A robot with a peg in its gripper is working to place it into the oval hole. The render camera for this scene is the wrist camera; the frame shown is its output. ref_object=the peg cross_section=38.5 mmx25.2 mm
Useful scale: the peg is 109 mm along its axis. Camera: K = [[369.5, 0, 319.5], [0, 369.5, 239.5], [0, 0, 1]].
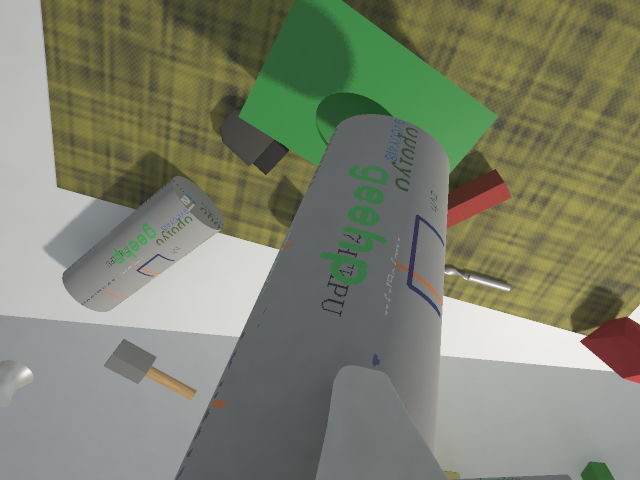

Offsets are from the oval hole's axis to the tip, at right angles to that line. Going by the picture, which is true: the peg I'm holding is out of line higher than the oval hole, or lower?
higher
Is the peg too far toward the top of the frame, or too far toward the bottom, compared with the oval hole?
Too far toward the top
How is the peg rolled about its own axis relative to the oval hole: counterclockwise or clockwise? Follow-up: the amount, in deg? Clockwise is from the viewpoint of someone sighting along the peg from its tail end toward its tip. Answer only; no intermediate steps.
13.0° counterclockwise
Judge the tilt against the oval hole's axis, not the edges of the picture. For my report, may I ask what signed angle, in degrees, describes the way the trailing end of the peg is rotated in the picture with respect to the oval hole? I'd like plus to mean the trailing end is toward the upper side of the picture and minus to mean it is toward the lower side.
-16.9°
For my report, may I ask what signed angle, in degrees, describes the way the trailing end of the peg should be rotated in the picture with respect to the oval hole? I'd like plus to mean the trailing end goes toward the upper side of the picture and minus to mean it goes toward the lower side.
+16.9°
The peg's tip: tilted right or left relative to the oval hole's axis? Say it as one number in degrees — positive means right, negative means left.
+10.8
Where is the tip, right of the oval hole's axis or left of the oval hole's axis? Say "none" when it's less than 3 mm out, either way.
right
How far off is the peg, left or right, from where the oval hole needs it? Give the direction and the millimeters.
8.8 mm right
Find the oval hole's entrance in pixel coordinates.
(360, 132)
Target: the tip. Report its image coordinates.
(389, 155)
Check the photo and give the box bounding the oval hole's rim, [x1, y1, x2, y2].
[315, 92, 404, 169]
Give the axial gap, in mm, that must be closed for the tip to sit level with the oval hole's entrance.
Hard to tell when looking along the axis: about 29 to 46 mm. A look from the side would settle it.
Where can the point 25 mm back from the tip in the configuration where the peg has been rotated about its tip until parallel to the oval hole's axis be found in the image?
(398, 183)
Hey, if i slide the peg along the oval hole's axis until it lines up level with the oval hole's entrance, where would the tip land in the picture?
(382, 130)
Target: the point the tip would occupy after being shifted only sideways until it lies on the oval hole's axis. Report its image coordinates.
(361, 157)
